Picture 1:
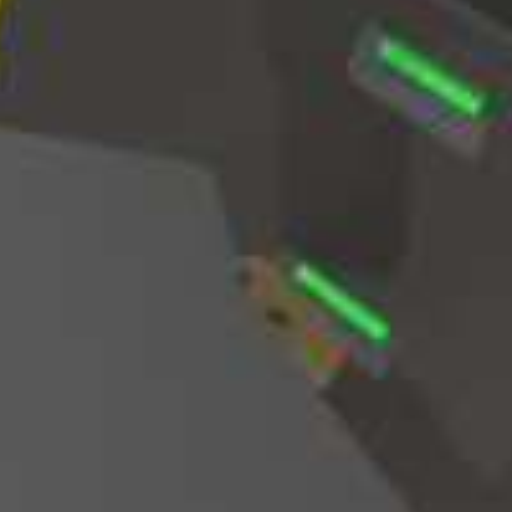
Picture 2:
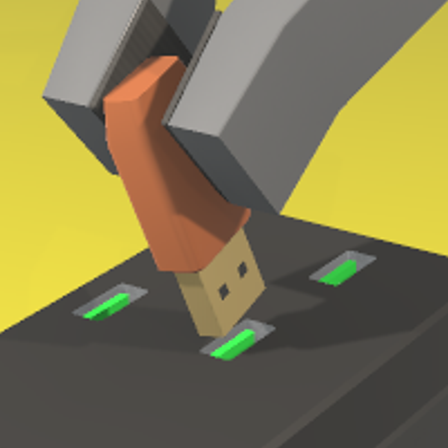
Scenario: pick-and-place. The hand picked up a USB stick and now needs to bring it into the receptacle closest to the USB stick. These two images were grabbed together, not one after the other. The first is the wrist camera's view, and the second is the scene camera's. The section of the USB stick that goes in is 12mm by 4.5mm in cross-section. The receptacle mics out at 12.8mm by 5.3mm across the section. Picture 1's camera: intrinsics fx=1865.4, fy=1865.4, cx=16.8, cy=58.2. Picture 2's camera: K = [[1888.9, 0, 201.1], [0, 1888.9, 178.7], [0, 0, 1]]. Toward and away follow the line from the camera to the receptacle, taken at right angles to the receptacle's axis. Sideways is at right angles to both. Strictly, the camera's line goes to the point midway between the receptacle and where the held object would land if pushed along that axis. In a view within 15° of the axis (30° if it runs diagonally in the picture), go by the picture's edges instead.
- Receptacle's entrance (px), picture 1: [330, 313]
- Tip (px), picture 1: [297, 321]
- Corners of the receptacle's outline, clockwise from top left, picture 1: [282, 245], [401, 334], [380, 383], [264, 294]
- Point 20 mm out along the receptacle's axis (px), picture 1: [174, 394]
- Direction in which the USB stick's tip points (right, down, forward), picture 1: [0.80, 0.11, 0.59]
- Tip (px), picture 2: [233, 312]
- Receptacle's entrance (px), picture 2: [238, 339]
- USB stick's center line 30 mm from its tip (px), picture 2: [162, 133]
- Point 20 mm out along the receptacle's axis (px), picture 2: [239, 210]
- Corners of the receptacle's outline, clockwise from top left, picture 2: [197, 351], [246, 318], [277, 327], [229, 360]
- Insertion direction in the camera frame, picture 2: [0.00, 0.93, 0.37]
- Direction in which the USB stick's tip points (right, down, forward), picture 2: [0.33, 0.84, 0.44]
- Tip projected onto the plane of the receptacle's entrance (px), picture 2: [233, 339]
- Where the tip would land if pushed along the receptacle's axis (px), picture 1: [328, 305]
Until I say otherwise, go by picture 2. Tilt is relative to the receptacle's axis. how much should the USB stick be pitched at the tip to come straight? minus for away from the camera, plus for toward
+7°
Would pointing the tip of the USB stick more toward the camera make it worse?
No
